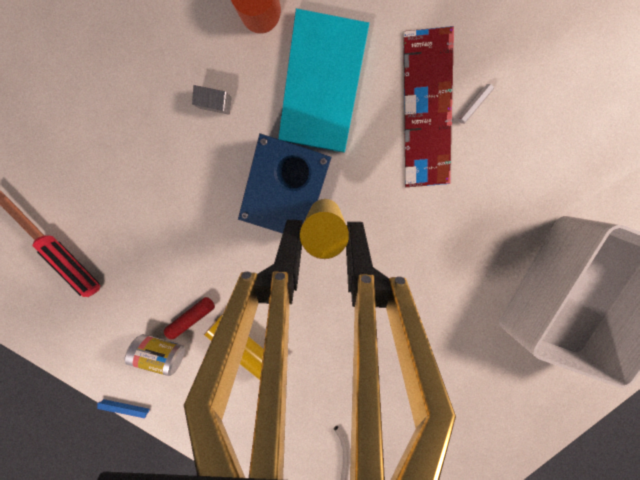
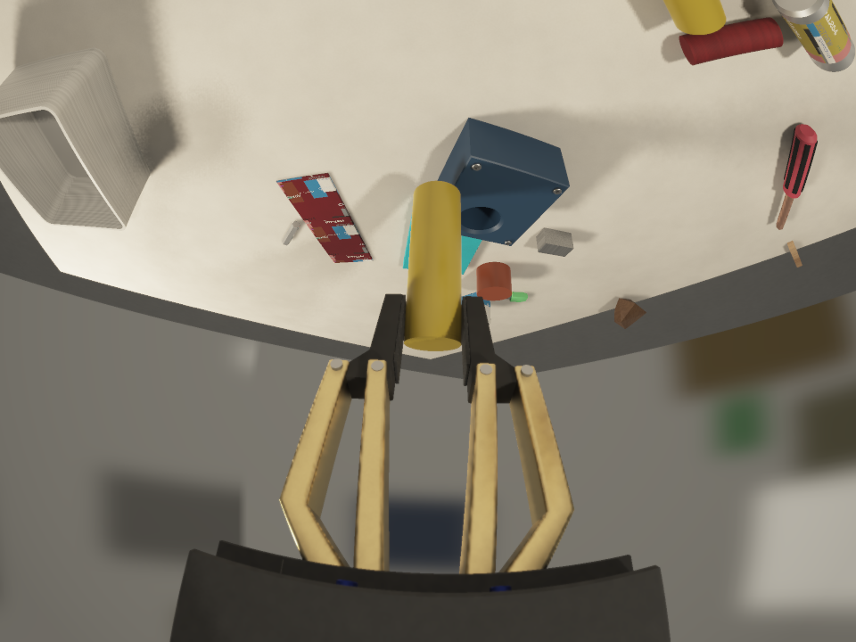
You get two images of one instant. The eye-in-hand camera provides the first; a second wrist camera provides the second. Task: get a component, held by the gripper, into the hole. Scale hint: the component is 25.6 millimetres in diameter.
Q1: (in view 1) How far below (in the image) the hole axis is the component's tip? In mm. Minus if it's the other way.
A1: +34
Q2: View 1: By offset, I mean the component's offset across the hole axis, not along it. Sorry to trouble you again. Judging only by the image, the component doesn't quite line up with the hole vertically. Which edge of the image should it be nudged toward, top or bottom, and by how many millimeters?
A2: Top, 34 mm
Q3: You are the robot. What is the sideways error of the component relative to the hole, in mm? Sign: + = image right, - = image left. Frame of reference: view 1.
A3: +27 mm
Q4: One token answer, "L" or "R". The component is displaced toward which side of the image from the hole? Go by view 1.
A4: R
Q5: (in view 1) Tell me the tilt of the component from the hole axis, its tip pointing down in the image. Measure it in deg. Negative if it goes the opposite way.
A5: 0.0
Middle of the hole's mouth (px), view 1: (292, 172)
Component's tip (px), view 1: (325, 214)
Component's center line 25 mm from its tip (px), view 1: (324, 219)
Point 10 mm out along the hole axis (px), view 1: (291, 171)
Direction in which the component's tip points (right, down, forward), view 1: [0.02, -0.23, 0.97]
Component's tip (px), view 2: (437, 196)
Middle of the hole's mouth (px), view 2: (479, 221)
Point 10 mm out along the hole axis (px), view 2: (480, 234)
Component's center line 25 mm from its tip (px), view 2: (435, 233)
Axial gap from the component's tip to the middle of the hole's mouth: 7 mm
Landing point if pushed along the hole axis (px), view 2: (437, 185)
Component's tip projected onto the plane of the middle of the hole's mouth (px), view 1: (325, 213)
